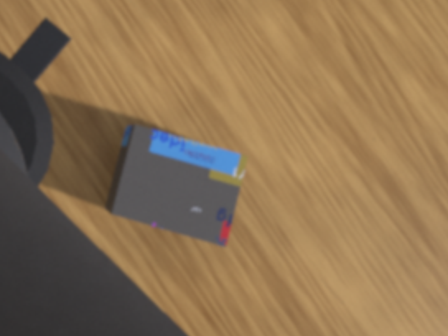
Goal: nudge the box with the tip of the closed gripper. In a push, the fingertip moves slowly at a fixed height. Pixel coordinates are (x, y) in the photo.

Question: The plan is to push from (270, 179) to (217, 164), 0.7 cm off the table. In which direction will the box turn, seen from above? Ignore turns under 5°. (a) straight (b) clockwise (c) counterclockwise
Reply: c
